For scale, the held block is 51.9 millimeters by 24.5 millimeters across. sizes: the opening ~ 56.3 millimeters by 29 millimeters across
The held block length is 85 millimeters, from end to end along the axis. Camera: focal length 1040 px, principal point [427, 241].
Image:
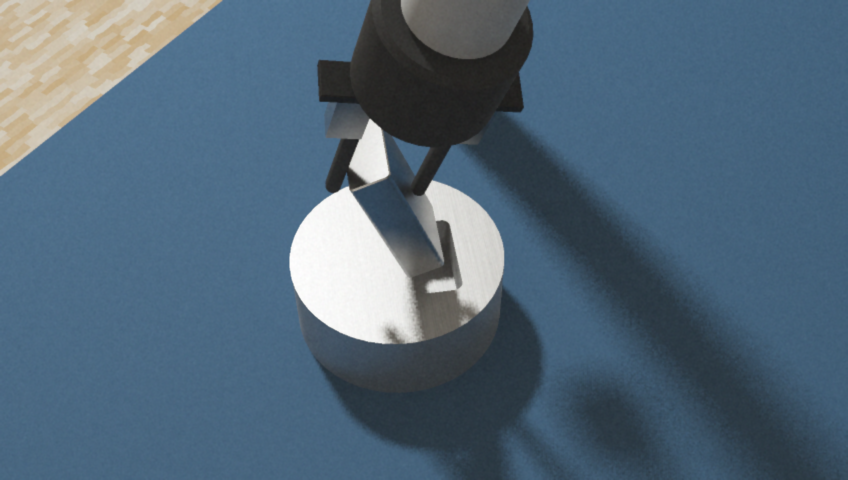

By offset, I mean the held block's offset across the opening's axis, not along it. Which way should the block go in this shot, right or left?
It should go right.

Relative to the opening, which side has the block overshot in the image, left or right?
Left

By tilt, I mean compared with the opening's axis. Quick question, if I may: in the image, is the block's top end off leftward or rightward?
It is off 21° leftward.
